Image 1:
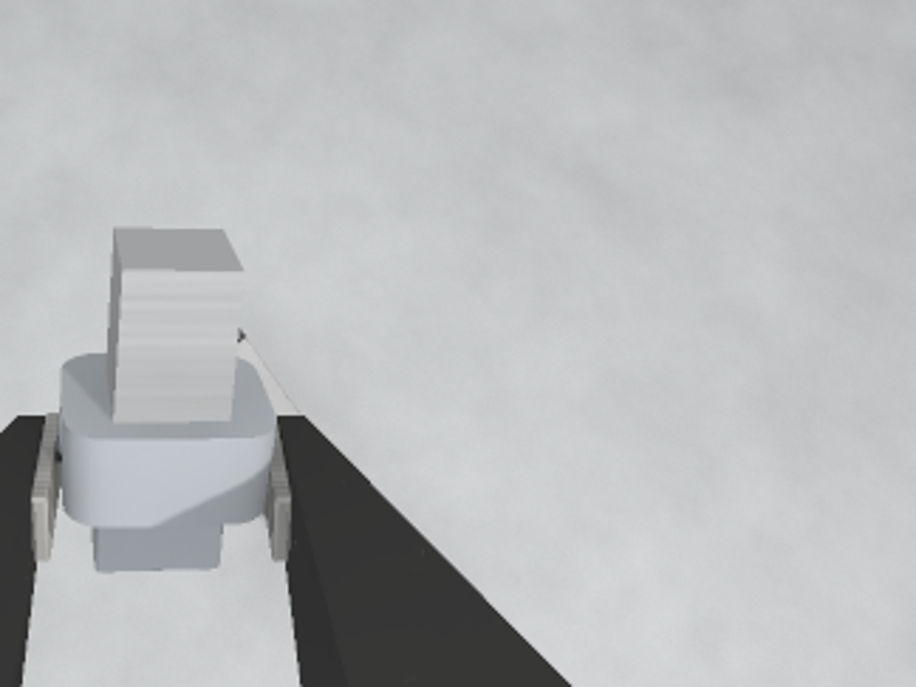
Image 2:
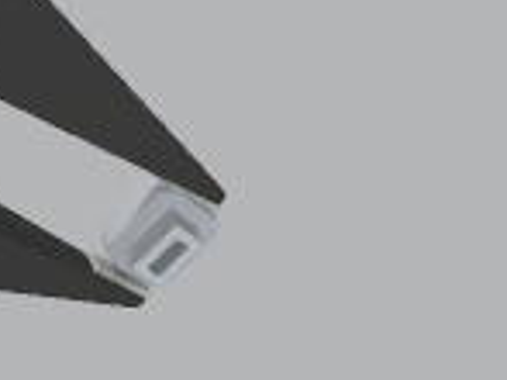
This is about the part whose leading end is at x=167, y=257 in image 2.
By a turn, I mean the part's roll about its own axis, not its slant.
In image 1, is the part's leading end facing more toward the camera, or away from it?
away
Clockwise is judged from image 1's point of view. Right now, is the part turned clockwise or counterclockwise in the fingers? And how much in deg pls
counterclockwise, 7 deg
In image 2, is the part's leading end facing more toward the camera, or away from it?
toward
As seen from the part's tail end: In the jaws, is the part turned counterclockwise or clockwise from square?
counterclockwise
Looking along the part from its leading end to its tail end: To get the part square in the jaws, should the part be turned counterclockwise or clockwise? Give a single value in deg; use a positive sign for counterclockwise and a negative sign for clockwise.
+7
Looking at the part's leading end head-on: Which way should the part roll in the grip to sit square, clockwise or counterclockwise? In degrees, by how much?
counterclockwise, 7 deg
